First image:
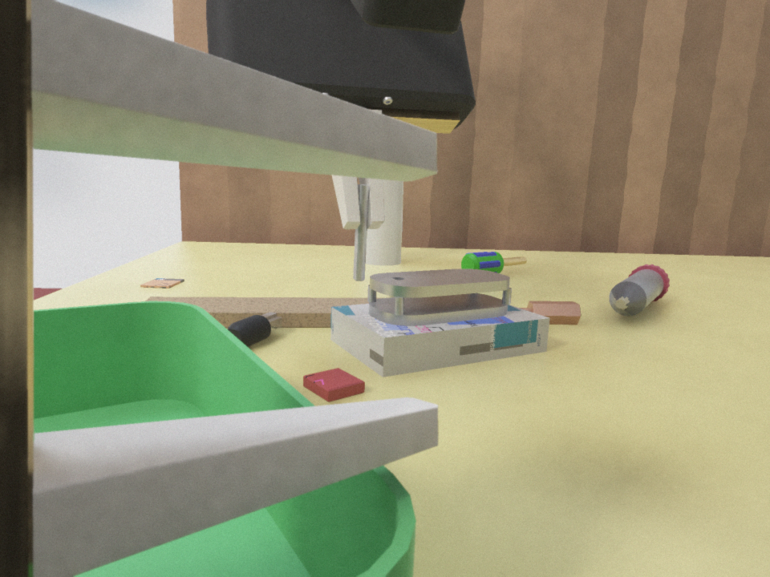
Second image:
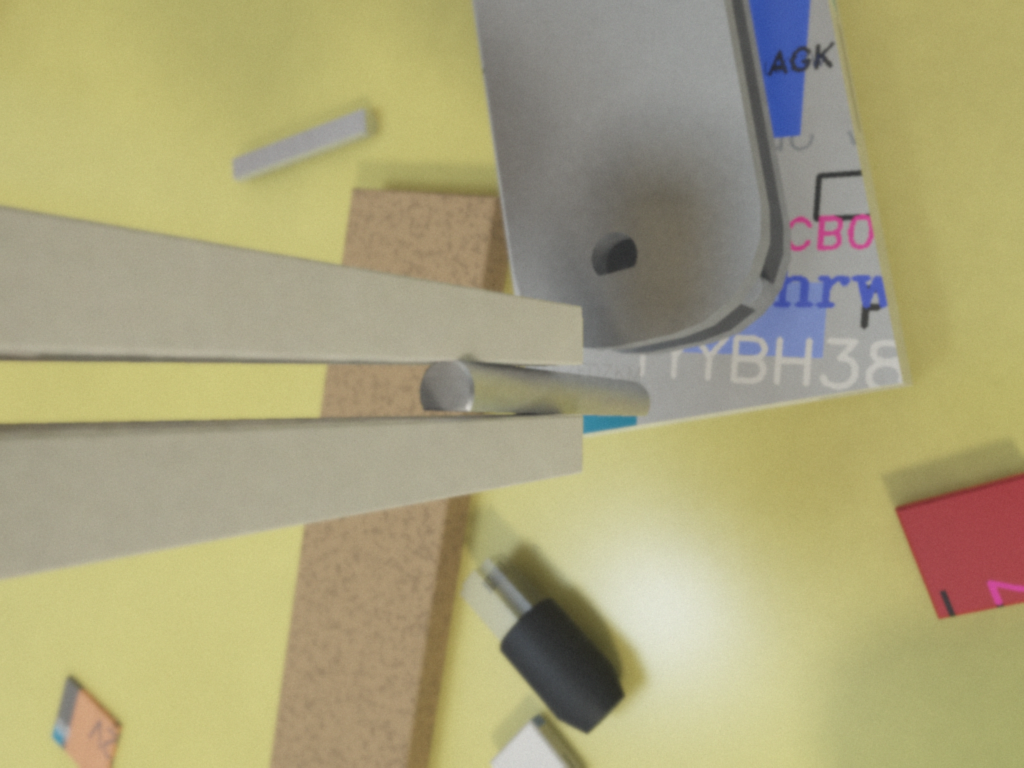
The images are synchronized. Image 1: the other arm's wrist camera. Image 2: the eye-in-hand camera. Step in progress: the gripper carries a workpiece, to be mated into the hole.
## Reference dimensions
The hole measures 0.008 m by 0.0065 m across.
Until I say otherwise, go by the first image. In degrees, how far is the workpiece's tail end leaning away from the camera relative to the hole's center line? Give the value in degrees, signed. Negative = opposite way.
0
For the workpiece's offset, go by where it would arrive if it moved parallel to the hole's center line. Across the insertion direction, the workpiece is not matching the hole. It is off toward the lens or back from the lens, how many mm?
Toward the lens, 9.9 mm.
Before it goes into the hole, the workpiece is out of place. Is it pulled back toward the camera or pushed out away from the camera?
Pulled back
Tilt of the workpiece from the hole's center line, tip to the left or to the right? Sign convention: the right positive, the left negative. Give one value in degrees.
-1
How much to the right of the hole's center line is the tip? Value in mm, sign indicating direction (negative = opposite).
-21.5
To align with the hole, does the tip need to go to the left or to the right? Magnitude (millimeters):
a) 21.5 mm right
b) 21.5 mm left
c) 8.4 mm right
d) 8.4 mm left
a
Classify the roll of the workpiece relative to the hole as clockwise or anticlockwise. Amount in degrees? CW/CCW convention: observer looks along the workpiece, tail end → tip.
Clockwise, 10°
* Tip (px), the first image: (358,280)
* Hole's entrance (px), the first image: (397,278)
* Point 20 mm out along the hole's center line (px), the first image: (399,242)
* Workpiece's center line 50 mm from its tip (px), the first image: (362,185)
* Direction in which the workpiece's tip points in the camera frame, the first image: [-0.06, 0.98, 0.20]
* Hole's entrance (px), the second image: (614,256)
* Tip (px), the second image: (629,403)
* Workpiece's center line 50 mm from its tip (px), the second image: (445,391)
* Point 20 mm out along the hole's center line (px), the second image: (556,233)
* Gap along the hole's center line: 0.2 mm
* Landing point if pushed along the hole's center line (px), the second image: (630,403)
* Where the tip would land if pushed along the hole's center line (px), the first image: (358,280)
